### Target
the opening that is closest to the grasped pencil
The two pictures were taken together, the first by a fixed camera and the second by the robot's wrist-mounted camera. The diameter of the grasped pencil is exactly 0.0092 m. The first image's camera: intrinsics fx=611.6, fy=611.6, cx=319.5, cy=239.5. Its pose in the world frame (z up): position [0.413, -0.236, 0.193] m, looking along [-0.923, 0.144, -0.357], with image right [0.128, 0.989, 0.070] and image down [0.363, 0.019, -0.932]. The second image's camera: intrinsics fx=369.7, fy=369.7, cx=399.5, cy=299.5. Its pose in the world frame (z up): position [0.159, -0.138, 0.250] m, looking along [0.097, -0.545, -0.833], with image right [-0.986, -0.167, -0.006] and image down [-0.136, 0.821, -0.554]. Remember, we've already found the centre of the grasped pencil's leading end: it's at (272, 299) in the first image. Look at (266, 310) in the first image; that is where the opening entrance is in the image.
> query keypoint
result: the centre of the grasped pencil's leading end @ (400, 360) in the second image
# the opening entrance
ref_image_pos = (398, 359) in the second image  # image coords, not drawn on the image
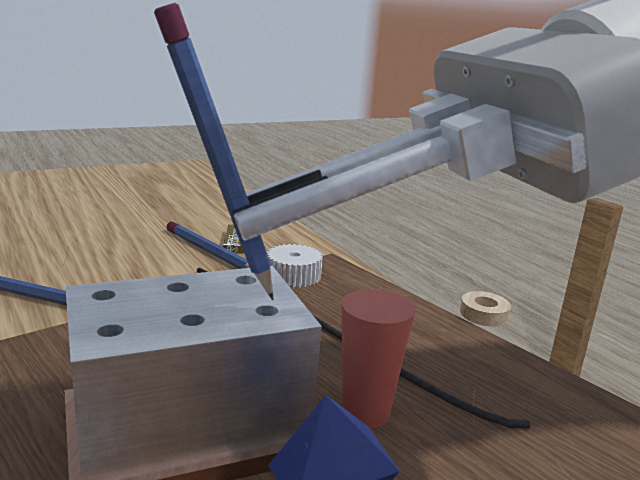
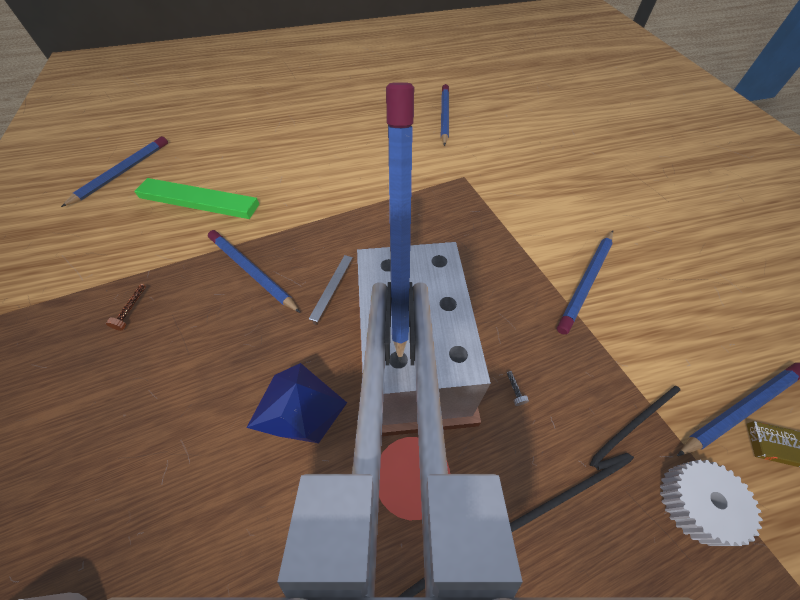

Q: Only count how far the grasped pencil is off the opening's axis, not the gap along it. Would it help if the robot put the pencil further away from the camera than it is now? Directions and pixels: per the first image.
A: No
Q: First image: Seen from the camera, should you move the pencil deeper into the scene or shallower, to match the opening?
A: Shallower
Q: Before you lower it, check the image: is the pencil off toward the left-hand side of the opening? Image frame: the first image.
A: No
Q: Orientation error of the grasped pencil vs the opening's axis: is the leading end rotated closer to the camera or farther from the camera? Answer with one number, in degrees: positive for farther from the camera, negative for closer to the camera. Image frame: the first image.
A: 5
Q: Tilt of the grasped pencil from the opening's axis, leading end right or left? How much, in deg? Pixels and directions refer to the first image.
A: right, 20 degrees
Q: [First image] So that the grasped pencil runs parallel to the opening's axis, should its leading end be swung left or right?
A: left
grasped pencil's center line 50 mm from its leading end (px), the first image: (235, 197)
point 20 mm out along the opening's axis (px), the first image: (268, 268)
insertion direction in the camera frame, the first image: [-0.07, 0.93, 0.36]
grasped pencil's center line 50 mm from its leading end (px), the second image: (400, 280)
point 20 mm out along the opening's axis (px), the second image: (397, 342)
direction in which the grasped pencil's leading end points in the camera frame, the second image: [0.00, 0.81, 0.59]
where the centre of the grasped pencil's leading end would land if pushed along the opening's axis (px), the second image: (400, 364)
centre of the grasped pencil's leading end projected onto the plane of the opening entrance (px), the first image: (272, 309)
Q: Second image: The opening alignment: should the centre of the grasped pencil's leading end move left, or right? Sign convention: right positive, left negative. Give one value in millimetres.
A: -0.9
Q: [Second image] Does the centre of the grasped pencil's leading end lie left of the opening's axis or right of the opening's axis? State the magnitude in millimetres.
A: right, 0.9 mm
